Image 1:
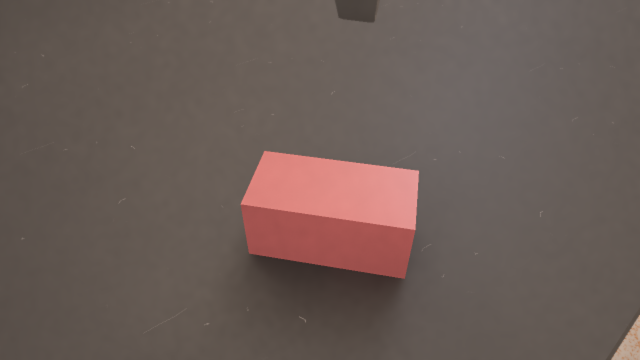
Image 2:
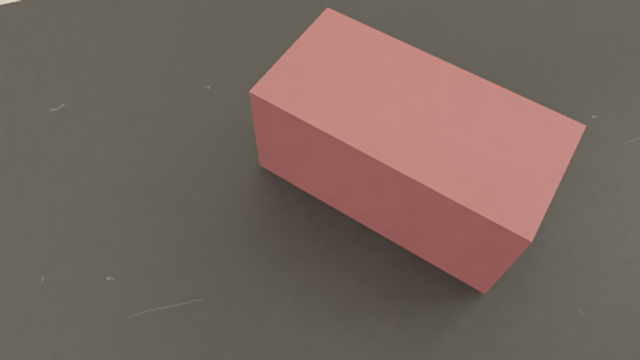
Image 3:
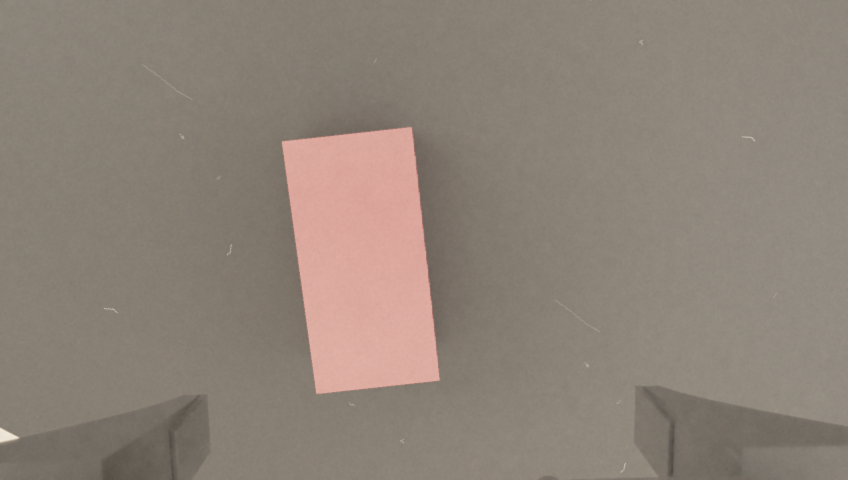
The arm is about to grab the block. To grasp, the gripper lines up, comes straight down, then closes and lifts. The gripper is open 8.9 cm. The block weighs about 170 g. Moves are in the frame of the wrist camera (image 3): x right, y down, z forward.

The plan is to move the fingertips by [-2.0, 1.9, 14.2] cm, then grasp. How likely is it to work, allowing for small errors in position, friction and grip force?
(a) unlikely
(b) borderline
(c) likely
b

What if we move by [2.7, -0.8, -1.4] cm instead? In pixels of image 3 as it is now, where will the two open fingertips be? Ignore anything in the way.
[327, 399] and [797, 390]

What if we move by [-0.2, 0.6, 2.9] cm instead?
[236, 417] and [590, 410]

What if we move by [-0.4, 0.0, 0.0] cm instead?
[189, 422] and [614, 414]

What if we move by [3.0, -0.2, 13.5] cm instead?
[387, 329] and [606, 325]

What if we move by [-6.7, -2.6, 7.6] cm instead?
[75, 279] and [353, 274]

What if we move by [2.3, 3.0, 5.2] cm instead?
[345, 478] and [657, 472]

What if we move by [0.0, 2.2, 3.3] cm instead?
[249, 475] and [595, 468]
